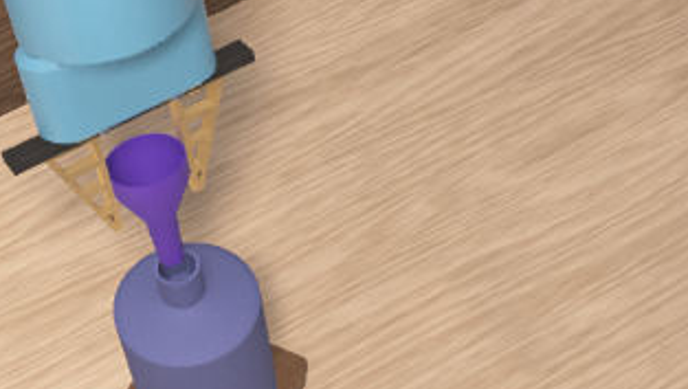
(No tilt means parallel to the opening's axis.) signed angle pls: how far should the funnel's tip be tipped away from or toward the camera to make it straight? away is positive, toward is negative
+11°
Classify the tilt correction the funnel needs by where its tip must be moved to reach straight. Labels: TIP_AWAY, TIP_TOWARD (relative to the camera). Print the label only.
TIP_AWAY
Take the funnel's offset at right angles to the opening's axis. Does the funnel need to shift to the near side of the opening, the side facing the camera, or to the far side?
near
